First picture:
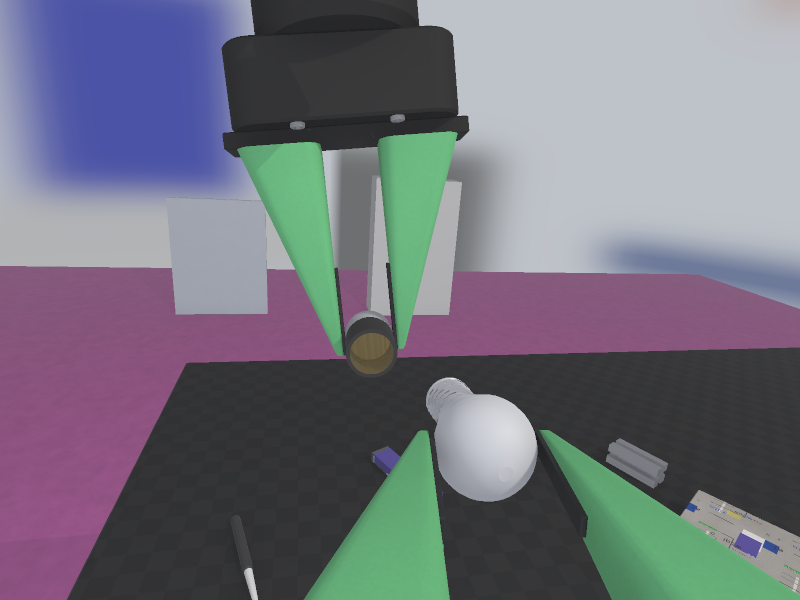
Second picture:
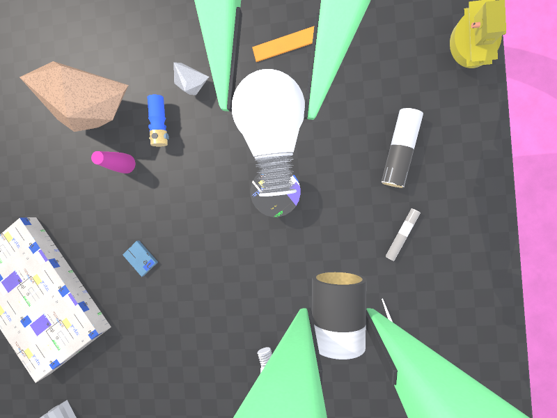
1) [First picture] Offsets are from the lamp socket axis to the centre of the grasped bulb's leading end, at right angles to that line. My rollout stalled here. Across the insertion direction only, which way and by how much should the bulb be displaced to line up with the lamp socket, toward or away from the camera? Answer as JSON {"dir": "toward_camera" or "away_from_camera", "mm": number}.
{"dir": "toward_camera", "mm": 10.1}
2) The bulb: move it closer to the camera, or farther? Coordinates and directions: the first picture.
Closer
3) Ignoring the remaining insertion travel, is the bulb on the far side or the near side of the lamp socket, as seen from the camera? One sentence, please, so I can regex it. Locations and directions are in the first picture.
It is on the far side.
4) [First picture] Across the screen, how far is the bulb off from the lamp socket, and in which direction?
19.1 mm to the right
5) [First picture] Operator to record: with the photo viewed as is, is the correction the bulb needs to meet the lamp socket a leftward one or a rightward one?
Leftward
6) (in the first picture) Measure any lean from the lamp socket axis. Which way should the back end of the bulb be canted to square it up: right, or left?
It should be canted left.
